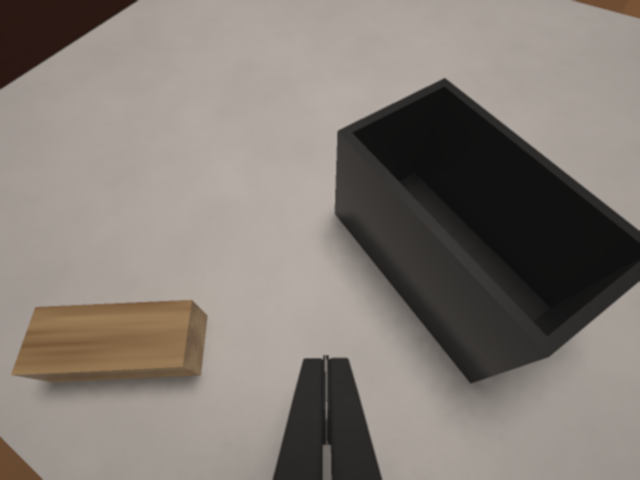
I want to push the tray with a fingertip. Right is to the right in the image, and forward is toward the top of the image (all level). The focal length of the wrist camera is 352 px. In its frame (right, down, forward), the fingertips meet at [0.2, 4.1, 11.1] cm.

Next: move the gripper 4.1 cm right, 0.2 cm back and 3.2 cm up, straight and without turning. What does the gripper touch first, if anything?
Nothing

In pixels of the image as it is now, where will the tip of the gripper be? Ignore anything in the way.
[502, 356]

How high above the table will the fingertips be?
7.4 cm
